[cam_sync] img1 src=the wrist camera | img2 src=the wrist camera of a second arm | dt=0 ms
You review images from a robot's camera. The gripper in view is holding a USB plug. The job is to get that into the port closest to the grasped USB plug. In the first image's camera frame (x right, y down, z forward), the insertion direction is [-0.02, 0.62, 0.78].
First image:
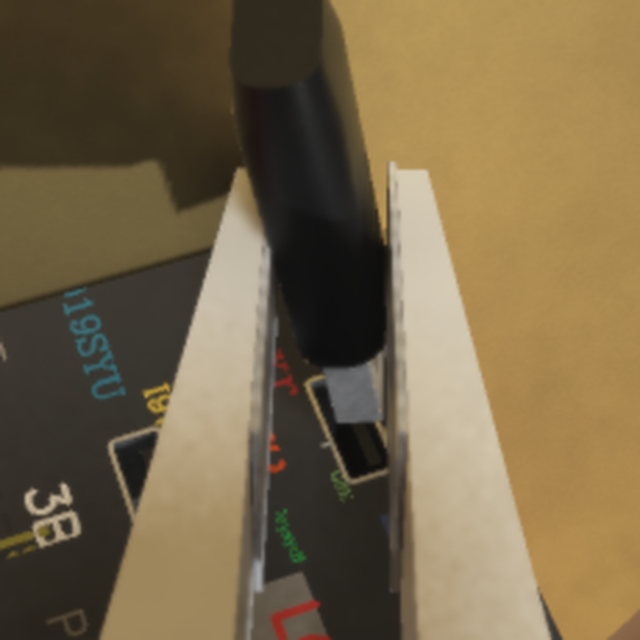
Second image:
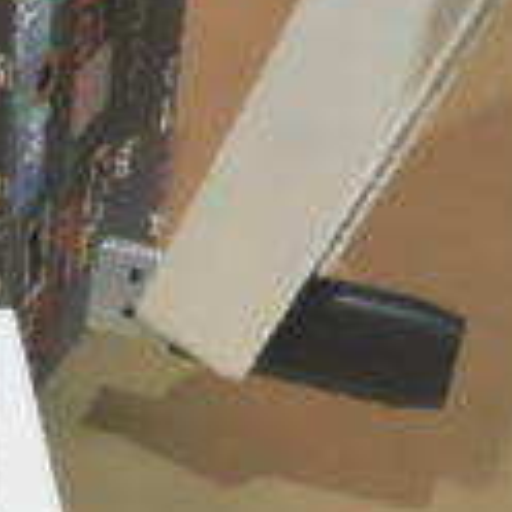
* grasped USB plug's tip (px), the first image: x=359, y=369
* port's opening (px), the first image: x=350, y=424
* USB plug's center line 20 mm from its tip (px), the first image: x=331, y=250
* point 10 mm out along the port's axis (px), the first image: x=352, y=369
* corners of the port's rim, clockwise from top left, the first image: x=308, y=383, x=351, y=370, x=394, y=466, x=350, y=480
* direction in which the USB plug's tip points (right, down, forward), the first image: [0.12, 0.59, 0.79]
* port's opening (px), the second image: x=35, y=259
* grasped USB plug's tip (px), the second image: x=95, y=280
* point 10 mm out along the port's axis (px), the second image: x=100, y=278
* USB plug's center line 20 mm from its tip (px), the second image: x=237, y=313
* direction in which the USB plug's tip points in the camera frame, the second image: [-0.94, -0.23, 0.23]
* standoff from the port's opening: 9.6 mm
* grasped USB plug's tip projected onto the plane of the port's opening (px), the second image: x=33, y=261
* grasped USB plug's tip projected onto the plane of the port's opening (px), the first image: x=357, y=421

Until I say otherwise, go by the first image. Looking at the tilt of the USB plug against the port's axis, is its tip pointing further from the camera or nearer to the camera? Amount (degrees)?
2° further

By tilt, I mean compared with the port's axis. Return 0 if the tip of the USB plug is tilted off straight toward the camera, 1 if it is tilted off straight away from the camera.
1

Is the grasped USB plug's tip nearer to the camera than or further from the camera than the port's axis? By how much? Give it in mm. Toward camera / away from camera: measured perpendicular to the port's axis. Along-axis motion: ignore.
0.3 mm further

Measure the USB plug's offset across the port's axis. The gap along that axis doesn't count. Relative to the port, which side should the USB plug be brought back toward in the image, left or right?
Left

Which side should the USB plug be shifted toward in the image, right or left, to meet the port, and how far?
Left, 0.7 mm

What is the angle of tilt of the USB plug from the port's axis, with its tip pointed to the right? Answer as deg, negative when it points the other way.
+8

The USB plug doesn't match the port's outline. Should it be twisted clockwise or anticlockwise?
anticlockwise

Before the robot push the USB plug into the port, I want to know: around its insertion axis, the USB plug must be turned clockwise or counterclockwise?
Counterclockwise
